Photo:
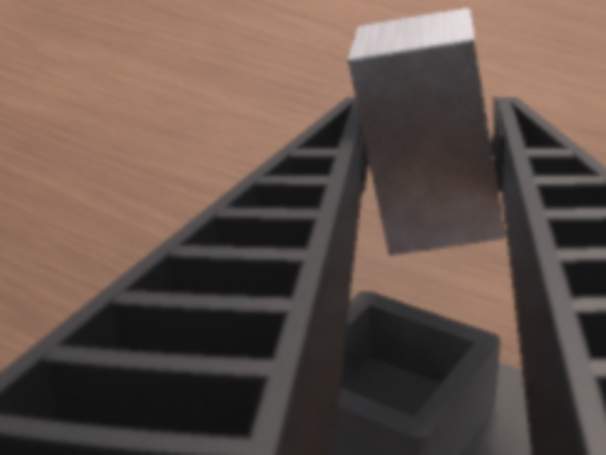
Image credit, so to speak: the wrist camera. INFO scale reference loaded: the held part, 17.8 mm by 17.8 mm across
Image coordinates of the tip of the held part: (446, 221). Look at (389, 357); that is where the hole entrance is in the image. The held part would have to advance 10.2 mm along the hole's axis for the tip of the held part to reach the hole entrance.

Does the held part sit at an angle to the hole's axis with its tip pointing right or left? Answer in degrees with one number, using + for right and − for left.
10
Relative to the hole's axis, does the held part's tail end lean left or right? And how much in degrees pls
10 degrees left
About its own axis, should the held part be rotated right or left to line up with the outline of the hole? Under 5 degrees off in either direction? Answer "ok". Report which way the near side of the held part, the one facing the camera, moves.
Left
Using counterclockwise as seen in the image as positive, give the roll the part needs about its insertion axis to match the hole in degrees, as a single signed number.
-29
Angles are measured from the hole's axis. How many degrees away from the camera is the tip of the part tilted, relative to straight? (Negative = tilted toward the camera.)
-5°
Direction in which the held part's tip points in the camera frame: [0.17, 0.95, 0.26]
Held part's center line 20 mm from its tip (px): (425, 104)
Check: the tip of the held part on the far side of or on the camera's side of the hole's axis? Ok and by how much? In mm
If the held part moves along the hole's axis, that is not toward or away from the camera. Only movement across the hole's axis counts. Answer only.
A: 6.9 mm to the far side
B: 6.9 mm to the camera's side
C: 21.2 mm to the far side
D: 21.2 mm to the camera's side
C
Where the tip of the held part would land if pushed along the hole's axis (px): (445, 273)
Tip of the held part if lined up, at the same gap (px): (389, 302)
